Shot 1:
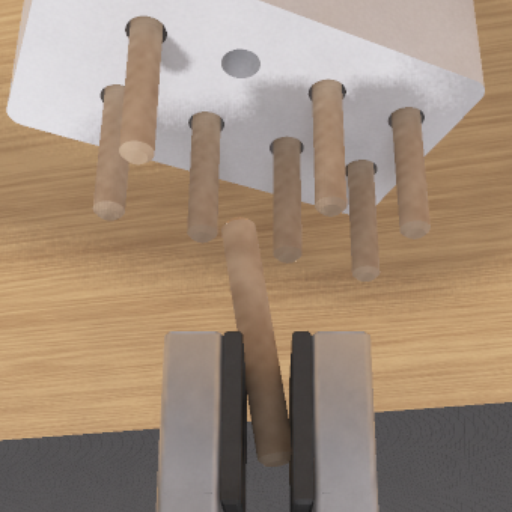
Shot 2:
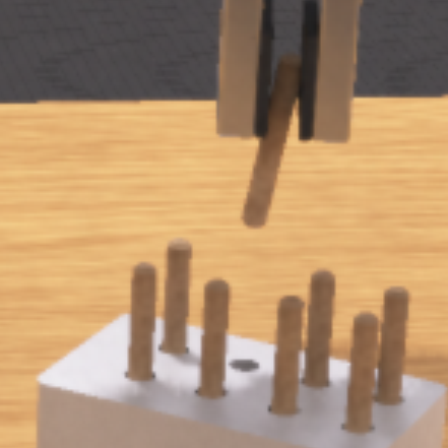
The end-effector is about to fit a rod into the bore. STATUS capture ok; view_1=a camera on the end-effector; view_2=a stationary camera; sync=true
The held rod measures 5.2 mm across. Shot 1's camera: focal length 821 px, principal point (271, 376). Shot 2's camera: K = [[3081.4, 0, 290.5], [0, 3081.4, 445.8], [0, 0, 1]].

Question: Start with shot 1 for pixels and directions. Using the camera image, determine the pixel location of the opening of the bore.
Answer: (240, 64)
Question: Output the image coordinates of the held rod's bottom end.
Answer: (237, 223)
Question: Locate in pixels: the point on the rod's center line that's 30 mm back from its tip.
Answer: (268, 410)
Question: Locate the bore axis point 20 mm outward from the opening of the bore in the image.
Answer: (239, 162)
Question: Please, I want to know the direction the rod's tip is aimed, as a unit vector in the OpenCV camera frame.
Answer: [-0.16, -0.93, 0.33]
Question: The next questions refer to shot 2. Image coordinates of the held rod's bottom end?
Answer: (252, 224)
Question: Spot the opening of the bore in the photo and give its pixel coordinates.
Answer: (244, 365)
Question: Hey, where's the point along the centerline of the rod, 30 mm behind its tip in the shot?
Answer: (284, 91)
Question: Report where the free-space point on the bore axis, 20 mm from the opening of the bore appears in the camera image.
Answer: (249, 276)
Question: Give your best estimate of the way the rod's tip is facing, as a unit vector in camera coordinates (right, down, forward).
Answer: [-0.22, 0.86, 0.47]
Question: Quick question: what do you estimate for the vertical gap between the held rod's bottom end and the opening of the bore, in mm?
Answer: 31 mm
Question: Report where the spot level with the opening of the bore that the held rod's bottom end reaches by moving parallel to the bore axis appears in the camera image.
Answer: (244, 364)
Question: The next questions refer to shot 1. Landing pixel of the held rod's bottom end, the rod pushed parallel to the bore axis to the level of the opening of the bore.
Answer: (240, 63)
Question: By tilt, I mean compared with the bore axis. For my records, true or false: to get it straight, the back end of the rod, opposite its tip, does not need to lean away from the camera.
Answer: True
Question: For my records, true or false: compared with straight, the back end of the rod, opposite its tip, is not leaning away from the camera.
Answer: False
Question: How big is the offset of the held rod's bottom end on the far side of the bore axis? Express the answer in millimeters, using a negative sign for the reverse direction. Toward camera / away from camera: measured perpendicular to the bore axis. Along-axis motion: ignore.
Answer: 0
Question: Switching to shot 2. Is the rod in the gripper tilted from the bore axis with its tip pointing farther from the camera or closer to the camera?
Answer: farther
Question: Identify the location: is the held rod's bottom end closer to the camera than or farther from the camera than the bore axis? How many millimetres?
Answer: 0 mm
